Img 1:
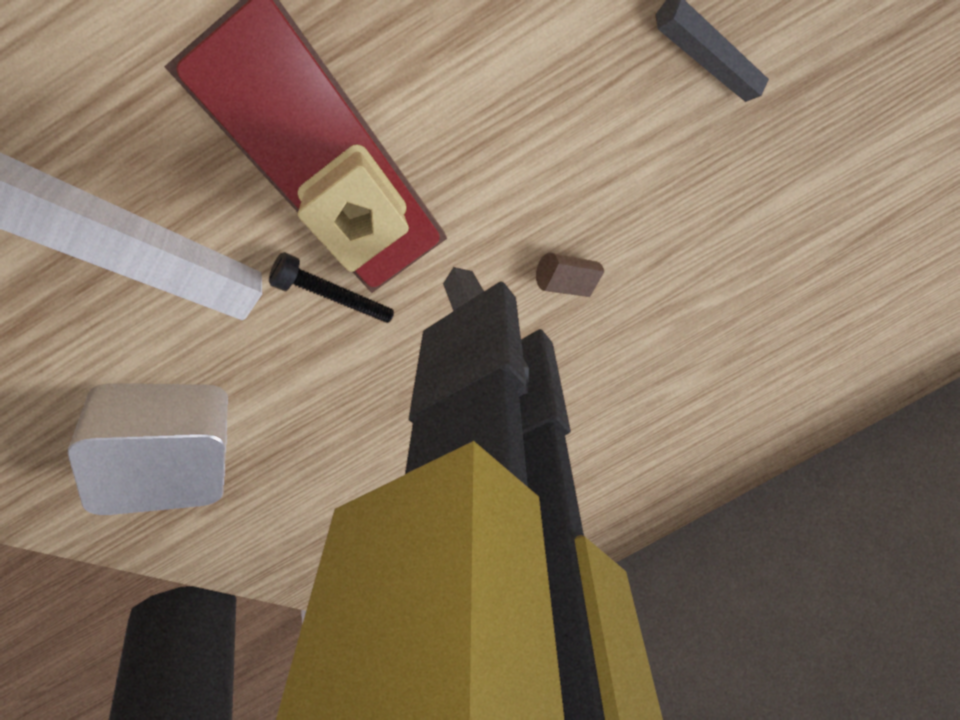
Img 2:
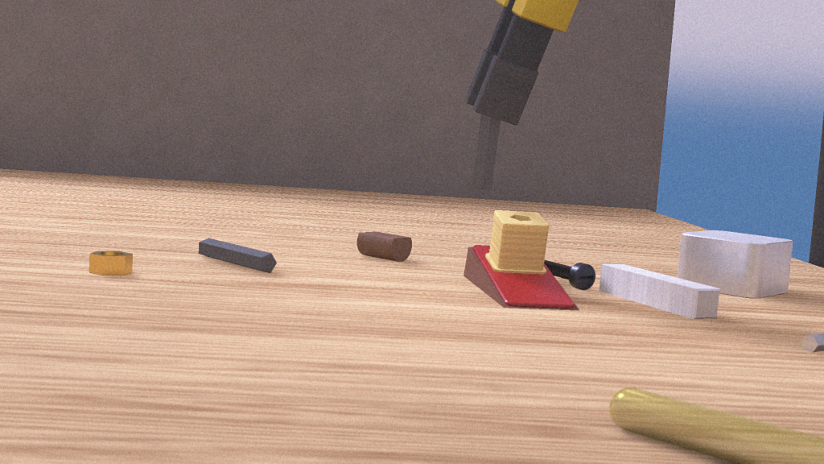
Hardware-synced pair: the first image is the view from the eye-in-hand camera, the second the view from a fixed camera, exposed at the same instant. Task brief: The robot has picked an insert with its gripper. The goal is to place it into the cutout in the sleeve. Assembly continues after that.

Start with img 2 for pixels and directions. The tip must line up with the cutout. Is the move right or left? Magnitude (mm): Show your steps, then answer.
Tip at (481, 186), cutout at (521, 217)
Gap along the axis ≈ 7.1 mm
Pushed straight in, it lands at (480, 198)
Its miss has a component of 43.3 px left
Scale that way ≈ 1.77 px/mm
Offset = 43.3 / 1.77 = 24.5 mm
Final answer: 24.5 mm right
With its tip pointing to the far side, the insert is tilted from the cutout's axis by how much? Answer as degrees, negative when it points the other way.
4
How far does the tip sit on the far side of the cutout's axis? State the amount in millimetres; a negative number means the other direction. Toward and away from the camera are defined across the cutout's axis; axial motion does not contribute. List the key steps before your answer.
Img 2: tip at (481, 186), cutout at (521, 217)
Img 1: tip at (459, 281), cutout at (355, 222)
Let g be the gap along the axis, d the offset away from img 2's camera, and s the offset to the right in img 2
s ≈ -24.5 mm
In img 2 it looks 14.8 mm out along the axis: 0.96 g + 0.27 d + 0.01 s = 14.8
In img 1 it looks 19.1 mm out along the axis: 0.28 g + 0.88 d + 0.38 s = 19.1
Solving: g = 7.2 mm, d = 30.0 mm
Final answer: 30.0
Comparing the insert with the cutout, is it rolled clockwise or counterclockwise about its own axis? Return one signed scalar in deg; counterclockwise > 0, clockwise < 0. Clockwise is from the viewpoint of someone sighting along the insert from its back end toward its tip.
5
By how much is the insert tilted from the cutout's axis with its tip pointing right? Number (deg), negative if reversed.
-1
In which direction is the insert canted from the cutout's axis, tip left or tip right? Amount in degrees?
1 deg left
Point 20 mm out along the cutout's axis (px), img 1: (356, 242)
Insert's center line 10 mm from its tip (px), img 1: (464, 291)
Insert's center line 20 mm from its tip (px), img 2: (486, 153)
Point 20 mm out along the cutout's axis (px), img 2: (526, 182)
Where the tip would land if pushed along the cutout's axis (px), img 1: (455, 273)
